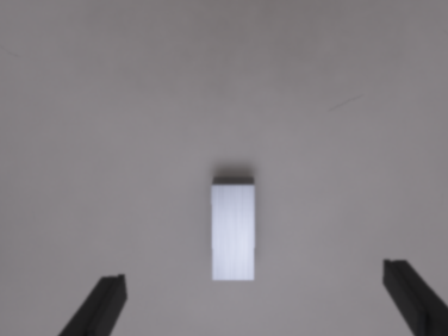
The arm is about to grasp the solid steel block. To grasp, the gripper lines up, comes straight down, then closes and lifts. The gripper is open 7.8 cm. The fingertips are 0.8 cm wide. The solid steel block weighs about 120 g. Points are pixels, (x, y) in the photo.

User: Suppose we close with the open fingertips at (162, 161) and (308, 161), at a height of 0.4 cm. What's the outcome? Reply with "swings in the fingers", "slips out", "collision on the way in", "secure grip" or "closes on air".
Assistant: closes on air
